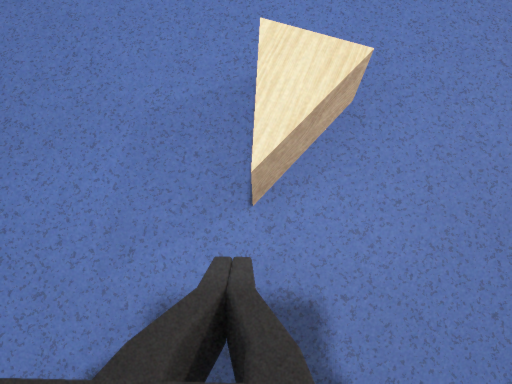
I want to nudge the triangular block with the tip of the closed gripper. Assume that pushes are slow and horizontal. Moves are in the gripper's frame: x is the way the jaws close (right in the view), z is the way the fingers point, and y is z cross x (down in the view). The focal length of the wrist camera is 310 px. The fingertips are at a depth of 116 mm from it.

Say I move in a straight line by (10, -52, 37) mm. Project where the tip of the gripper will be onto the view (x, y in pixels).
(261, 138)

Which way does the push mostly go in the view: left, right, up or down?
up

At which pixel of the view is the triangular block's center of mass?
(293, 99)

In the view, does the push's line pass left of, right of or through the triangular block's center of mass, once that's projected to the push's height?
Left of it

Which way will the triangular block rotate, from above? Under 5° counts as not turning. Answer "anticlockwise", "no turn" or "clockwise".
clockwise

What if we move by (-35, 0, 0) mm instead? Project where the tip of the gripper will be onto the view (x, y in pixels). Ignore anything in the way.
(139, 280)

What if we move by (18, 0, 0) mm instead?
(280, 282)

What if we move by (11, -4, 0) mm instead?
(262, 272)

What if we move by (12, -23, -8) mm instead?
(266, 230)

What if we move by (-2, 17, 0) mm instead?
(227, 321)
